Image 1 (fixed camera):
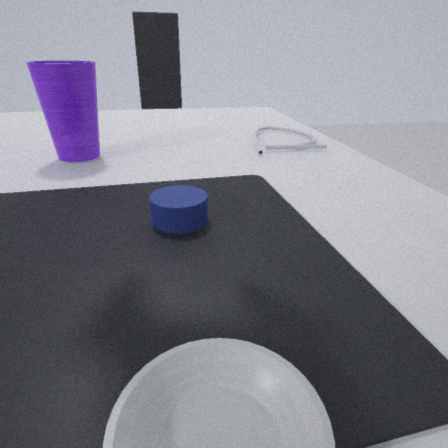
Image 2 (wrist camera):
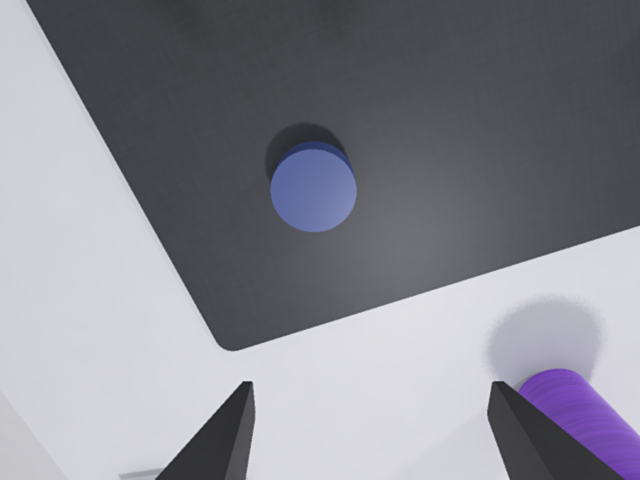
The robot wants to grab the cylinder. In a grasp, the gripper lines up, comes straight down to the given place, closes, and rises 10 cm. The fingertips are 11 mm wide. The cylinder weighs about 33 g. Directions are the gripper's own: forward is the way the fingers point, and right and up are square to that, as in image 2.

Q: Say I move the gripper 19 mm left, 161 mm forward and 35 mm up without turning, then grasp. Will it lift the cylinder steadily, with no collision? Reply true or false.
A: false

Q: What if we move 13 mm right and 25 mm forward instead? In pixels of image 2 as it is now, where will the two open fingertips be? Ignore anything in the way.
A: (310, 337) and (506, 337)

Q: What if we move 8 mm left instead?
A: (222, 397) and (456, 397)

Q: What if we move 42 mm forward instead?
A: (273, 307) and (447, 306)

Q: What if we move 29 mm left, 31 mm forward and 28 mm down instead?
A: (186, 396) and (358, 396)

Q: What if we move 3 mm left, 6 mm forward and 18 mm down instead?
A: (250, 432) and (461, 433)

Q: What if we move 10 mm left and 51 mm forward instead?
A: (248, 293) and (413, 292)
